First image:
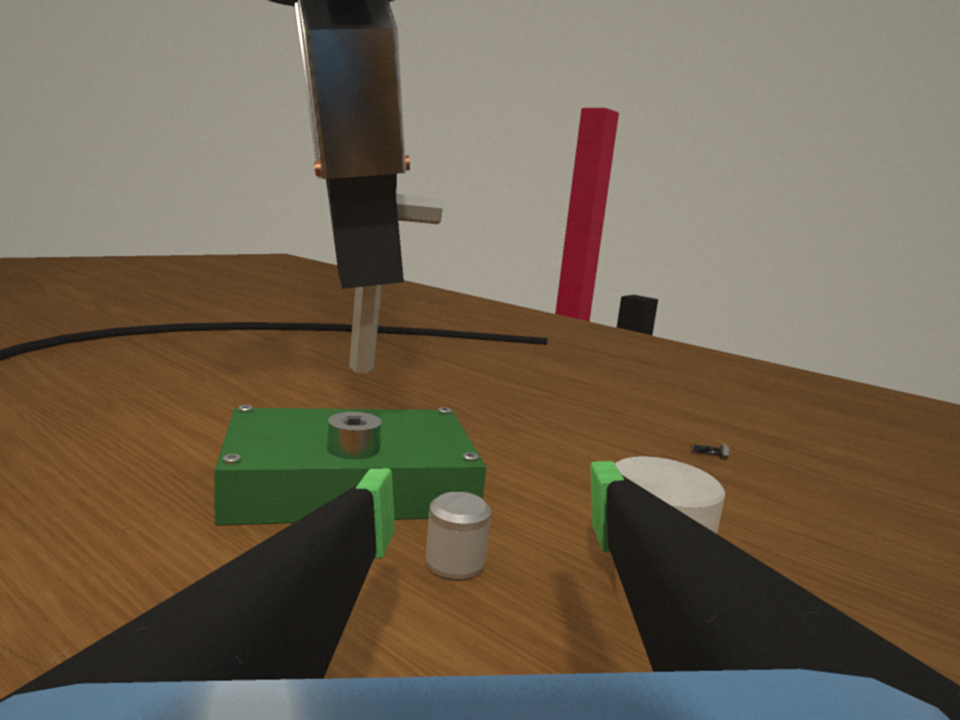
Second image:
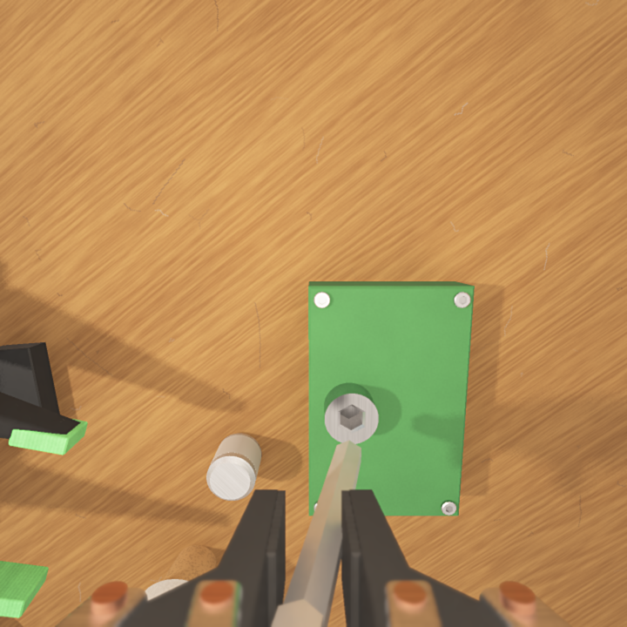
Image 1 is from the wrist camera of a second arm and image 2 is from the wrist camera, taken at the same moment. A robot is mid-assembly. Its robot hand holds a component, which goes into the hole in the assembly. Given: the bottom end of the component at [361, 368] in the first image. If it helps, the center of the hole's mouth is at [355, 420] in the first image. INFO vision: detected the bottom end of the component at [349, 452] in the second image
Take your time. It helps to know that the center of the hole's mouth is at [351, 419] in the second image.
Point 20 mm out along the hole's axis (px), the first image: [357, 373]
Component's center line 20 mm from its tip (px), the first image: [365, 322]
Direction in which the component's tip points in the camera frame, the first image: [-0.16, 0.88, 0.45]
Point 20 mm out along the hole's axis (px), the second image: [357, 444]
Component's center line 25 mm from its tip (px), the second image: [336, 499]
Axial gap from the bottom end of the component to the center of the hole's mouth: 23.0 mm
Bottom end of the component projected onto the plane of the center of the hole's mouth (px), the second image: [343, 421]
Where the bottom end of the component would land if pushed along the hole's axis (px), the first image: [358, 423]
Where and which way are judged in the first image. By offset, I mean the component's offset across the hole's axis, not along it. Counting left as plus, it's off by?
-1.4 mm
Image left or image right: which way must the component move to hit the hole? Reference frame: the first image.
Image left
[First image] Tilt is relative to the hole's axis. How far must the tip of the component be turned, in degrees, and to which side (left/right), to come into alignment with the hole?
1.7 degrees, right
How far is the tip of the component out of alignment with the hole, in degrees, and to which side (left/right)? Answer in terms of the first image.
1.7 degrees, left
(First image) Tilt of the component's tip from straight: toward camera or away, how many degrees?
Away, 13.0°
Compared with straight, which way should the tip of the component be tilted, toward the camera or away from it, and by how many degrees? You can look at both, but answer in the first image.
Toward the camera, 13.0°
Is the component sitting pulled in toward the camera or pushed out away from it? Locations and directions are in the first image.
Pulled in toward the camera, 2.9 mm.
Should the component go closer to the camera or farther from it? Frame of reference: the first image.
Farther
